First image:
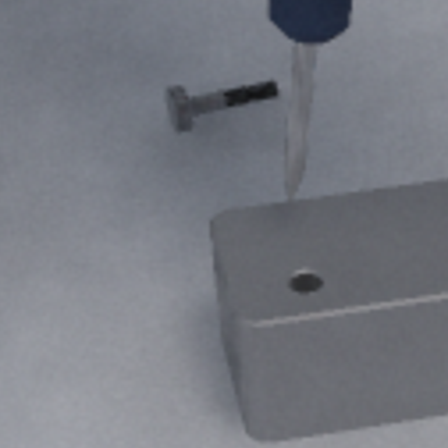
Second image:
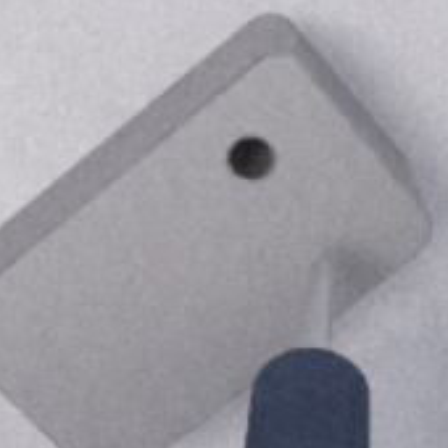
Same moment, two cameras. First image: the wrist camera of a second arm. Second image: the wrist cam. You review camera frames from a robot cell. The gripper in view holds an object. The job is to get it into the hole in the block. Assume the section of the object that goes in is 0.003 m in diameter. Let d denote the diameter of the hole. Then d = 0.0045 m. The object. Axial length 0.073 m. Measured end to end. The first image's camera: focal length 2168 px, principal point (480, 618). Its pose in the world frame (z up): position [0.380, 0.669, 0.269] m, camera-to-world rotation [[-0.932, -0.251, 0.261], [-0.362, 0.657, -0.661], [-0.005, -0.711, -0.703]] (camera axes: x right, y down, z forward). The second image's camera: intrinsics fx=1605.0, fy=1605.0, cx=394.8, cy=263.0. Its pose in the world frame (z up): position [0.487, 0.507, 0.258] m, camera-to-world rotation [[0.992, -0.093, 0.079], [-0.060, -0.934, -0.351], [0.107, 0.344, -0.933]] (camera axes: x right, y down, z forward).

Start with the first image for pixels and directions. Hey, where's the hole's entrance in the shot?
(305, 280)

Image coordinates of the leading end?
(290, 202)

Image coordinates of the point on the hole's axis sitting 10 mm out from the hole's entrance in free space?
(300, 216)

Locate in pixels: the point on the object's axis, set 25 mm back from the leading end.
(308, 26)

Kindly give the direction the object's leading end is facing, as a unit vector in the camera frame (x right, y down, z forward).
[-0.14, 0.76, 0.63]

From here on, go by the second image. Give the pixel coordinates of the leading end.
(321, 255)

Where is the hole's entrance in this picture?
(251, 160)

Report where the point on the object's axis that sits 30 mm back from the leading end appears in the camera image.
(309, 424)

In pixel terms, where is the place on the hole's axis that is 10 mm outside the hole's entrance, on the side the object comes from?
(253, 189)

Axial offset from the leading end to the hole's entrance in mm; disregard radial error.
5.0 mm

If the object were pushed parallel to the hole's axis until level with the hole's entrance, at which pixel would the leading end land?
(317, 239)

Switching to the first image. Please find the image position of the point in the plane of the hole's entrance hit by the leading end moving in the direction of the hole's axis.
(292, 233)

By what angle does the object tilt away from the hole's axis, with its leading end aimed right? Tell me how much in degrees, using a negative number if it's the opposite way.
-9

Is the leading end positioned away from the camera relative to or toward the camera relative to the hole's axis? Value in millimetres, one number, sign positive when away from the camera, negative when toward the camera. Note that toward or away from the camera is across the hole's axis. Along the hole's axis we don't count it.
10.9

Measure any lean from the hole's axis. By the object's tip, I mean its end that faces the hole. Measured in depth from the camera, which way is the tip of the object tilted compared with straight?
Toward the camera

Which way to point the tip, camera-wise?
Away from the camera.

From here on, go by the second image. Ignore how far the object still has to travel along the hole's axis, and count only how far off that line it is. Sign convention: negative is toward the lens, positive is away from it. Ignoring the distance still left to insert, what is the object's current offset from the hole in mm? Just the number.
9.4

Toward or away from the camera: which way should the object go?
Toward the camera
